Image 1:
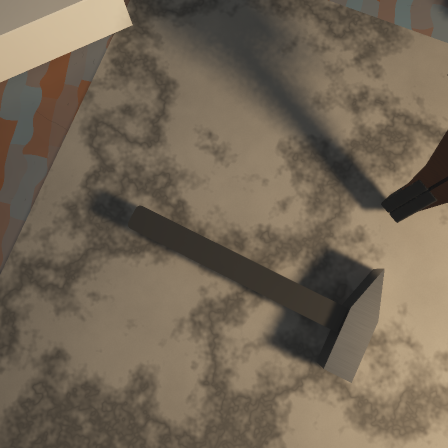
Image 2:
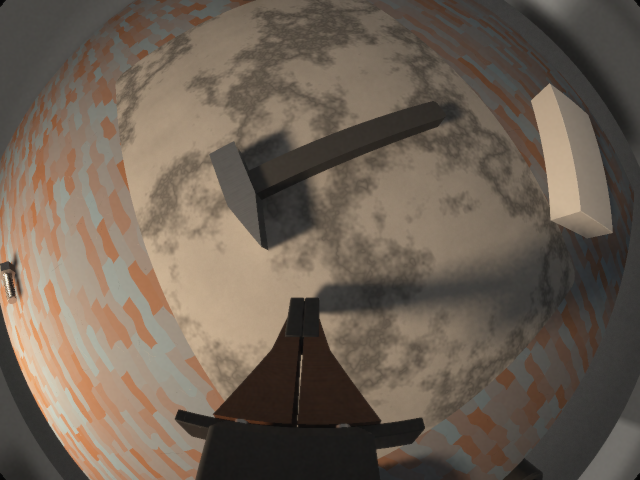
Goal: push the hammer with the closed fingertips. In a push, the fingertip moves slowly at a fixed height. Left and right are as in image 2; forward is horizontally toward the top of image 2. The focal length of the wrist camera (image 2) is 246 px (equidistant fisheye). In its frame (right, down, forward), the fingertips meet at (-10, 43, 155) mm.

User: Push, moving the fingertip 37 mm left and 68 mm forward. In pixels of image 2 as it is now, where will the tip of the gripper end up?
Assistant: (251, 206)

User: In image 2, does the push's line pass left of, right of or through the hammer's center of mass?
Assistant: Left of it

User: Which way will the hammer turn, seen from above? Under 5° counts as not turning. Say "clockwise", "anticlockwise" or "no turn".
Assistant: clockwise
